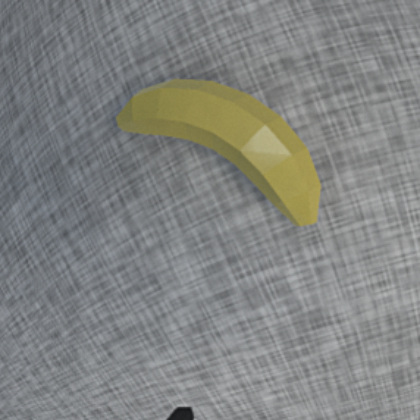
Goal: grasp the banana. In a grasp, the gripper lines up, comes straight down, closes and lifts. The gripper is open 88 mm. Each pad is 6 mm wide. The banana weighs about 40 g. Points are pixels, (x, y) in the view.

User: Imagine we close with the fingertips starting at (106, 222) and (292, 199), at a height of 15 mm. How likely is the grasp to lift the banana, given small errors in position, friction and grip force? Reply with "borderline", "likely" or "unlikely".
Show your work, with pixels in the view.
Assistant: Way in: a finger hits the banana at (292, 193).
Answer: unlikely
